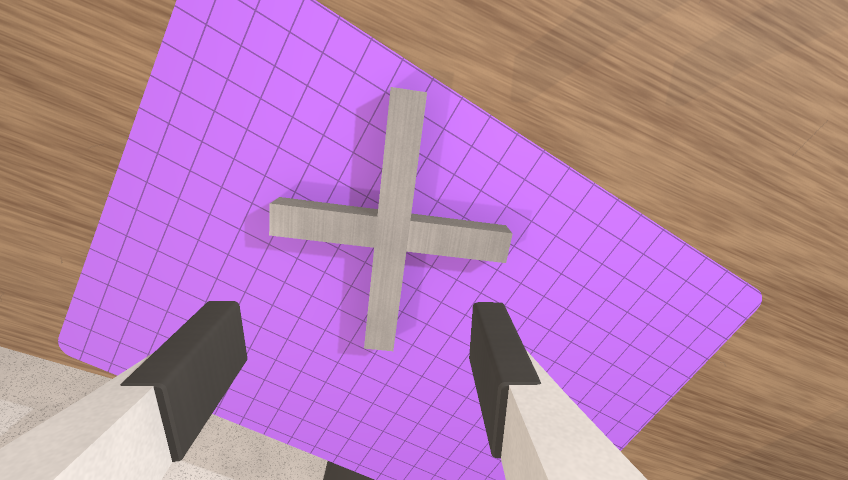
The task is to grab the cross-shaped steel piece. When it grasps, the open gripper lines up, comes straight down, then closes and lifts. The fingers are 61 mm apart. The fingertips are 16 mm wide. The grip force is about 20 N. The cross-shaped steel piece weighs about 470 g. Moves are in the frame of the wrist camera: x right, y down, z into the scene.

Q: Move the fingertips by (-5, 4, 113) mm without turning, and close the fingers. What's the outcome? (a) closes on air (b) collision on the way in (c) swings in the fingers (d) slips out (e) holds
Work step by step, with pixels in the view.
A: Open fingertips: (328, 290) and (437, 291)
Their height above the table: 5 mm
Way in: clear.
The fingers overlap it by 10 mm from their tips.
Width at the pads: 18 mm
Once gripped, the pads press on it head-on.
Weight: about 470 g
Center of mass: (392, 230), 37 mm horizontally from the middle of where it's gripped
The pads can hold that.
Answer: e
